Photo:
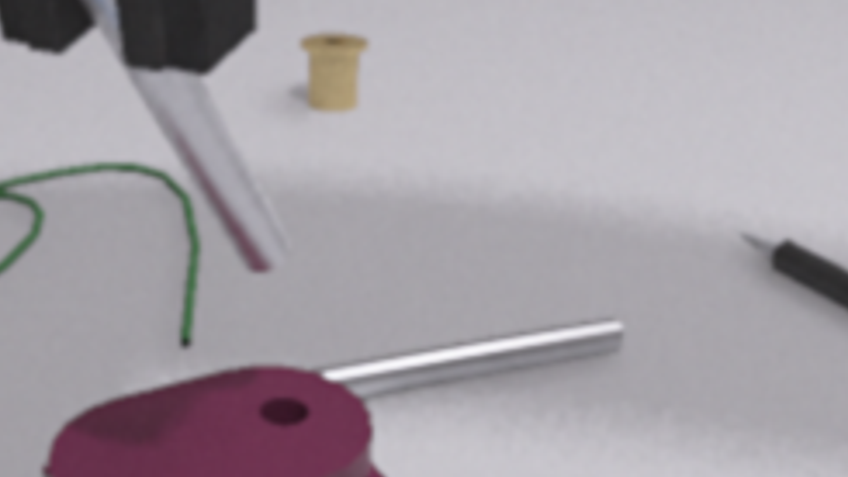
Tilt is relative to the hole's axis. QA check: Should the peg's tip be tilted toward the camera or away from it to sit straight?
The tip should be tilted 29° toward the camera.
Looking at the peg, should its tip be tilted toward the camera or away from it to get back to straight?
toward
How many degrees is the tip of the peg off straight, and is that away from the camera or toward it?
29°, away from the camera
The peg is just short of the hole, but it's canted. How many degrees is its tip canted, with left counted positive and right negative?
-18°
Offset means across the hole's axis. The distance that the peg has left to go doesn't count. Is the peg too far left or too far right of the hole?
left
